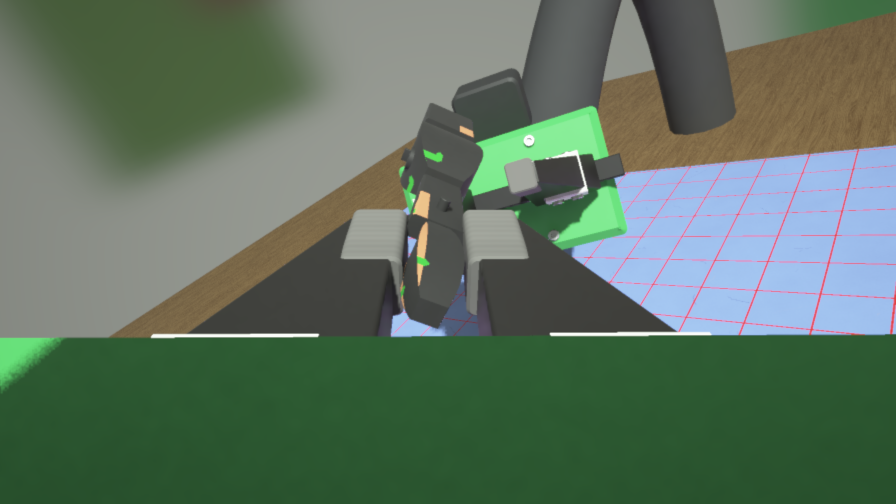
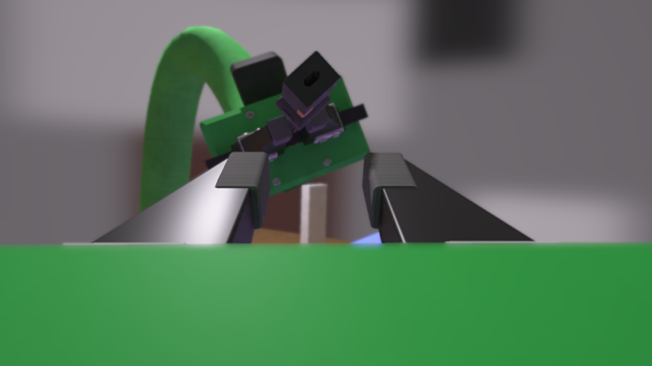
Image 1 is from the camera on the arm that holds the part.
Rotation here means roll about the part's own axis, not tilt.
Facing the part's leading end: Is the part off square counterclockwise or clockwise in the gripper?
Counterclockwise
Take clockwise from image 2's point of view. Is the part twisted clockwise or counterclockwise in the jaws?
Counterclockwise
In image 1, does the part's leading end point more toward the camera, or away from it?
Away
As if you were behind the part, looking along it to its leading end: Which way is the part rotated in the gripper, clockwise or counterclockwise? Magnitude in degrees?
23° clockwise
